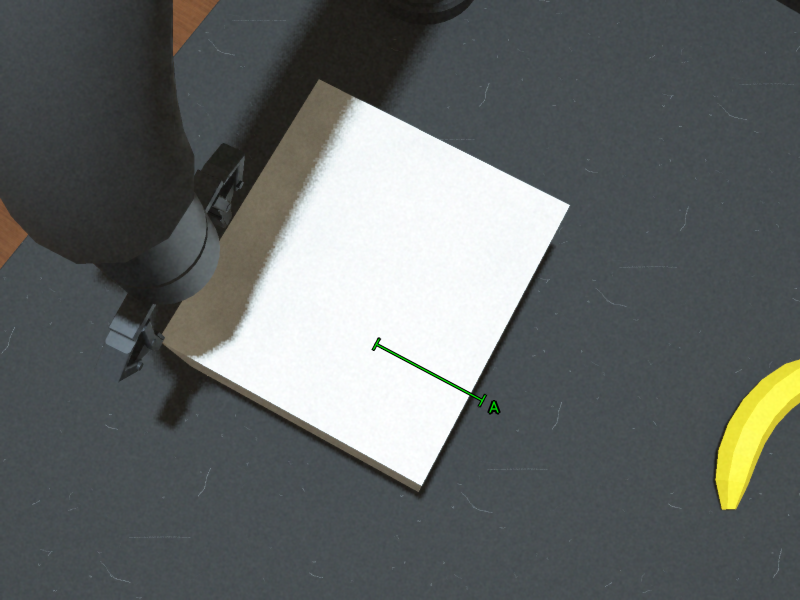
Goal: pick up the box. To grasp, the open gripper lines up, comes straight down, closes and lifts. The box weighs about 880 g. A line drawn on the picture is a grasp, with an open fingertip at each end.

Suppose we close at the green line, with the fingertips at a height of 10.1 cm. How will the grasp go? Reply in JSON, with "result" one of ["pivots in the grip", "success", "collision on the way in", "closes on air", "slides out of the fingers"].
{"result": "closes on air"}
